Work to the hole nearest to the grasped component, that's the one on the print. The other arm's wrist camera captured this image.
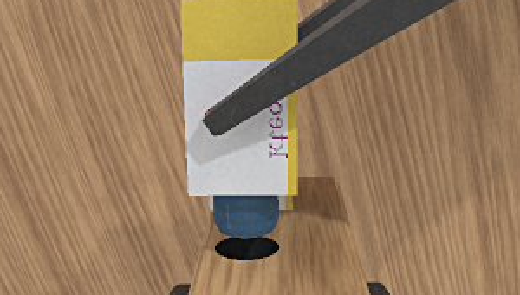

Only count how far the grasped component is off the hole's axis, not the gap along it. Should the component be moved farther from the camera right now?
Yes
